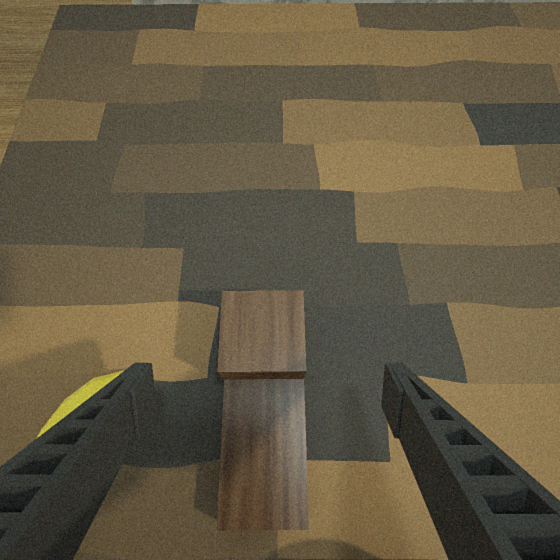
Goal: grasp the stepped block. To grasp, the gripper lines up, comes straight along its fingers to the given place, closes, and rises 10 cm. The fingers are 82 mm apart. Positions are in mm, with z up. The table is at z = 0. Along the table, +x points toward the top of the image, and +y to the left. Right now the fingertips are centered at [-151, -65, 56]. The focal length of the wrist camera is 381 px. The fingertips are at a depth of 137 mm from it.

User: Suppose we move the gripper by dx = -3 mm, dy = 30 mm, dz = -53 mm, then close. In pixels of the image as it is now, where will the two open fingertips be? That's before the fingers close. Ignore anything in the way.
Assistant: [125, 406] and [294, 407]

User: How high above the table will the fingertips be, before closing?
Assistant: 3 mm

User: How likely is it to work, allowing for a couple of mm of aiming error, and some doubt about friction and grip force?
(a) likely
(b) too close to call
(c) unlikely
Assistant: c
